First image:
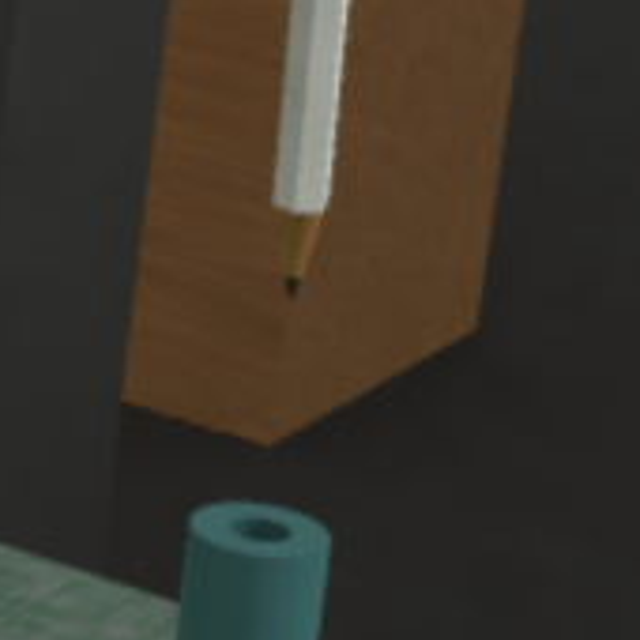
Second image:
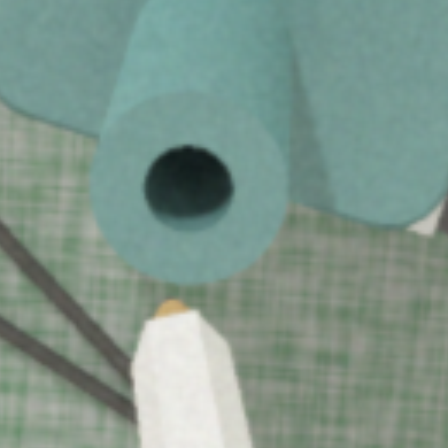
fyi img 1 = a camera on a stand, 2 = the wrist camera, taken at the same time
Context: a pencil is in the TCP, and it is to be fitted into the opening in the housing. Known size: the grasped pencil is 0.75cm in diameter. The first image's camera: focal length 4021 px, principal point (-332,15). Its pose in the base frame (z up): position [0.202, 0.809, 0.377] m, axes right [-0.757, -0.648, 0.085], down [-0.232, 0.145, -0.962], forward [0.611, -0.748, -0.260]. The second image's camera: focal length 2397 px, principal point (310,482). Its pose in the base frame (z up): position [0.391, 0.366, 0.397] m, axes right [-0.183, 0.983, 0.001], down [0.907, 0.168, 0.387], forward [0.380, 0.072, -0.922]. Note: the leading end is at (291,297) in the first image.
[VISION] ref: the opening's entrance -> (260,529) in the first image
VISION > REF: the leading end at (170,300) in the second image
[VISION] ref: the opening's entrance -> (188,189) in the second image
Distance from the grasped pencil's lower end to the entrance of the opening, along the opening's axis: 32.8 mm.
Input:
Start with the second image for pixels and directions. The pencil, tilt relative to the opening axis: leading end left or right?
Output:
left

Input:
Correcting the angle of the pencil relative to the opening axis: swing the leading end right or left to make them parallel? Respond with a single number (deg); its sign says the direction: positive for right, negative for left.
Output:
6

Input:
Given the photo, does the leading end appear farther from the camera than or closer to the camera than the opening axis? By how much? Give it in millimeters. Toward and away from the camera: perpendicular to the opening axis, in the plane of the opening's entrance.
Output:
0 mm

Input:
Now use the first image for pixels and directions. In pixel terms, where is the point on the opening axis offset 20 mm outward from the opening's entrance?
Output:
(279,389)

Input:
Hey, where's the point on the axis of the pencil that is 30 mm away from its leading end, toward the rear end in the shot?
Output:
(311,85)

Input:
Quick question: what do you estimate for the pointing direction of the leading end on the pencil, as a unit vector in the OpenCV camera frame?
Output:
[-0.03, 0.94, 0.35]

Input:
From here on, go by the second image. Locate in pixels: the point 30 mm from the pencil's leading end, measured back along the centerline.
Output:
(193,433)

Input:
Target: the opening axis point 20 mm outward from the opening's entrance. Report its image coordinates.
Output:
(178,252)

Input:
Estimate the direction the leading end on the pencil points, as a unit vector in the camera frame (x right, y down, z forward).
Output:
[-0.11, -0.38, 0.92]

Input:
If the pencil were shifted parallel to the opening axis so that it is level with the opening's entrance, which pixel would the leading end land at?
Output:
(188,189)

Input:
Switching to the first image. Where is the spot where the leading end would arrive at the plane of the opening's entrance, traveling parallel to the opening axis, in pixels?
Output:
(260,529)

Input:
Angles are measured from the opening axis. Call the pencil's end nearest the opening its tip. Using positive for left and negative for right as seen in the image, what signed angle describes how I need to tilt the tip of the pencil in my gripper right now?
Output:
2°

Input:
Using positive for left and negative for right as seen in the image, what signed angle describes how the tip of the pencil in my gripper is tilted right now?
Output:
-2°
